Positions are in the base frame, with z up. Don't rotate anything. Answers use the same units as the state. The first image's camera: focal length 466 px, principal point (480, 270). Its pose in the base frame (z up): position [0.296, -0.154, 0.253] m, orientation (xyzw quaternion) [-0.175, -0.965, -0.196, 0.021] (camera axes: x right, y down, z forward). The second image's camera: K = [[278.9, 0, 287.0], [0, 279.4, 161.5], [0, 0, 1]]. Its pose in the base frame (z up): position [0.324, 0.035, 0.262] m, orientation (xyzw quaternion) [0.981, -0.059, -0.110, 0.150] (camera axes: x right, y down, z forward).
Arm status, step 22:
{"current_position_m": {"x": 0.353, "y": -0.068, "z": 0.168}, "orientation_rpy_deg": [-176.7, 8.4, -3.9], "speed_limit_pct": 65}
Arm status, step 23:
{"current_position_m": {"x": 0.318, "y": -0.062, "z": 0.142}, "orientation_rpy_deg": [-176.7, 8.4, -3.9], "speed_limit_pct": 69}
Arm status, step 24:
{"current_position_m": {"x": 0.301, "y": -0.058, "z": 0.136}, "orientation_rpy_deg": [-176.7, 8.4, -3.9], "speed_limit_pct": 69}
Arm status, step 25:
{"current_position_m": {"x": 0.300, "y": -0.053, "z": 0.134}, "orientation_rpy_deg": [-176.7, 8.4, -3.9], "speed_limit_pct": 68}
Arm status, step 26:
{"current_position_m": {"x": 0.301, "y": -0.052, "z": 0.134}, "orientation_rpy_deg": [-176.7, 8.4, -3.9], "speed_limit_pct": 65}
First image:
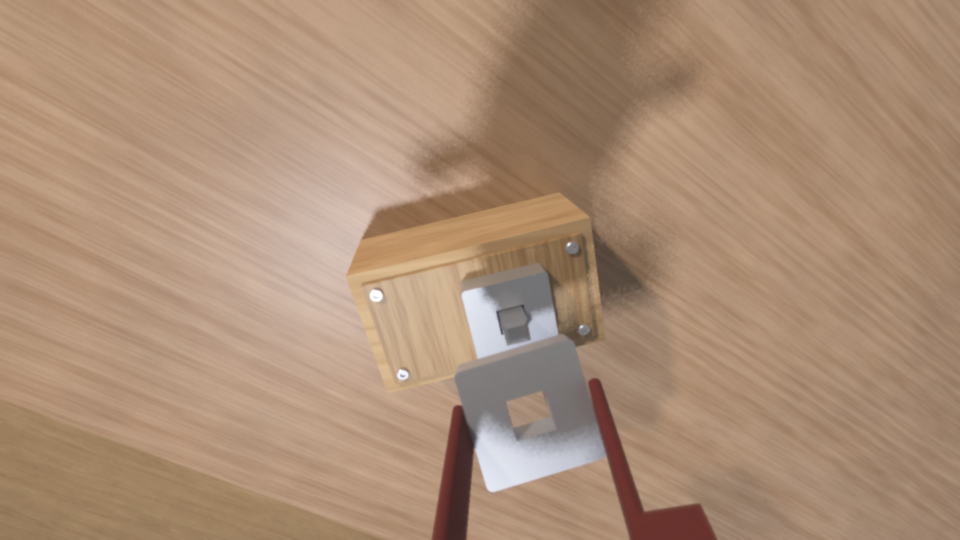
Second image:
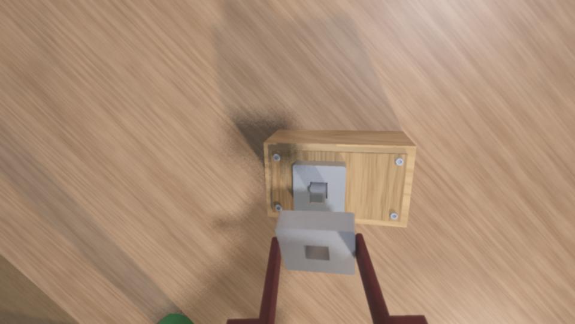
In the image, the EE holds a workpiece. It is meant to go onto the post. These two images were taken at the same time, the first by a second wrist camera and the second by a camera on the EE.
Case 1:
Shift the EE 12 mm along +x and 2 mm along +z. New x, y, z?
{"x": 0.313, "y": -0.052, "z": 0.136}
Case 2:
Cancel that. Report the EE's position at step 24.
{"x": 0.301, "y": -0.058, "z": 0.136}
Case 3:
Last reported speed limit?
65%
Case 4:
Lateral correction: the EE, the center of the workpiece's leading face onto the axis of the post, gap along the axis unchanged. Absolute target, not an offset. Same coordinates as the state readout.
{"x": 0.296, "y": -0.051, "z": 0.134}
